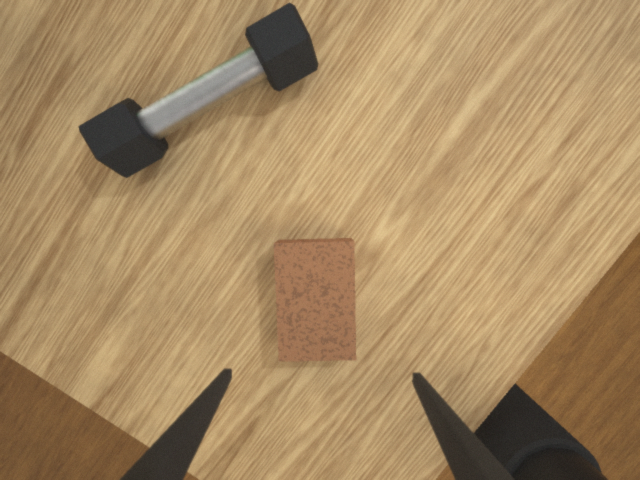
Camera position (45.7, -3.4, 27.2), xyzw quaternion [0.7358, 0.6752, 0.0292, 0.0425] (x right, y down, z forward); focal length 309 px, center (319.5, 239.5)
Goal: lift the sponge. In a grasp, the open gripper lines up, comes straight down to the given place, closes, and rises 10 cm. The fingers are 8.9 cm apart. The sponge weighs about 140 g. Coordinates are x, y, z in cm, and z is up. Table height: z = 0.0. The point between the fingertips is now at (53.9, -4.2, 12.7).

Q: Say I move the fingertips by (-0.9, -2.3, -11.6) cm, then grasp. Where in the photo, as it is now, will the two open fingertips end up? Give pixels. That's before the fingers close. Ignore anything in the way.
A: (244, 294) and (347, 296)

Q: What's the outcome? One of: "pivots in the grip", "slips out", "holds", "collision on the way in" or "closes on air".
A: collision on the way in

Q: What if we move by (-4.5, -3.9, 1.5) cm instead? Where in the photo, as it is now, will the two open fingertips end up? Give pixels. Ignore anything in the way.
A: (121, 300) and (326, 303)

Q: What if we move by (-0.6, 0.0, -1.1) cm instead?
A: (236, 351) and (405, 354)

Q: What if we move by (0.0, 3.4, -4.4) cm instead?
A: (305, 332) and (446, 335)

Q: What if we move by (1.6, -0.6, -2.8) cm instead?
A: (239, 374) and (390, 377)
